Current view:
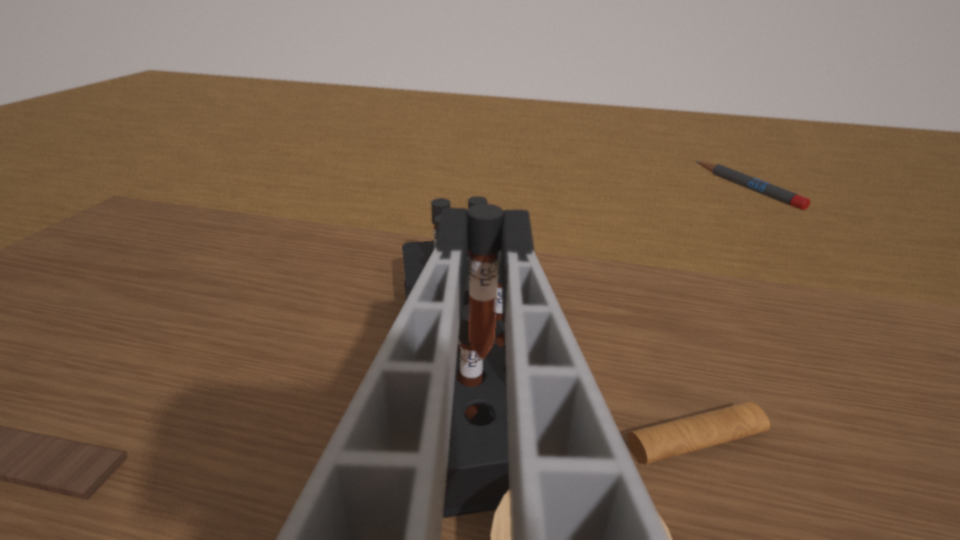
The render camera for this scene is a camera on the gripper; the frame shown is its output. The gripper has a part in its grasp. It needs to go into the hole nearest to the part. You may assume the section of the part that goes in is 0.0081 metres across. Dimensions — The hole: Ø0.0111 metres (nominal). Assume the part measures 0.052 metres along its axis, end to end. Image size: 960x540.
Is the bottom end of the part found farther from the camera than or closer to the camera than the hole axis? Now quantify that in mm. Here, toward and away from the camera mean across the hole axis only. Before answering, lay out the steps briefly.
Tip at (481, 358), hole at (480, 412)
Gap along the axis ≈ 23.8 mm
Pushed straight in, it lands at (479, 410)
Its miss has a component of 2.3 px farther from the camera
Scale that way ≈ 2.2 px/mm
Offset = 2.3 / 2.2 = 1.0 mm
So: 1.0 mm farther

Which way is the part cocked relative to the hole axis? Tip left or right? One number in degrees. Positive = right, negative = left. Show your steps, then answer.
Tip at (481, 358)
50 mm back along its center line: (485, 218)
If it were straight, that would be at (485, 217)
The difference has a component of 0.1 px left
At about 3.7 px/mm, that's 0.1 / 3.7 = 0.0 mm
Its top leans asin(0.0 / 50) = 0° that way
So: 0

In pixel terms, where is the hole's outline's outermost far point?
(480, 400)

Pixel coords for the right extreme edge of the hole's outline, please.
(496, 413)

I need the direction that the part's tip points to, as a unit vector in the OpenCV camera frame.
[-0.02, 0.85, 0.53]

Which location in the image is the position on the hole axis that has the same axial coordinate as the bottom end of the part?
(481, 360)

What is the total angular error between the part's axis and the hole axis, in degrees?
0
